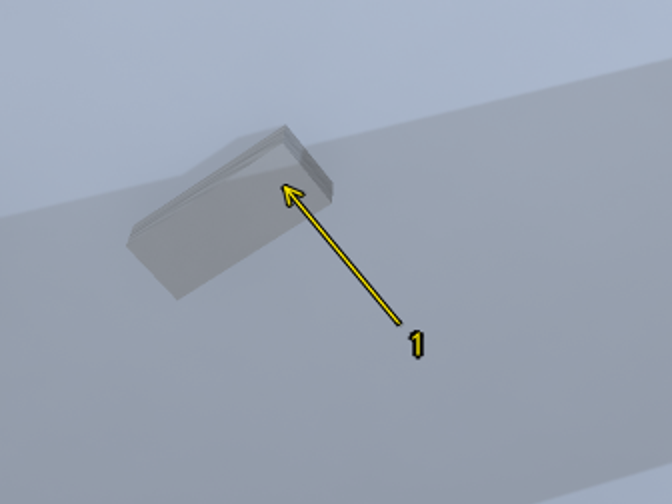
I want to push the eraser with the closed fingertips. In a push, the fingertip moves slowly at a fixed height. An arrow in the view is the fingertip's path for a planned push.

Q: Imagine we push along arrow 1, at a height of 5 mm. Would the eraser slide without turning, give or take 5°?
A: No.
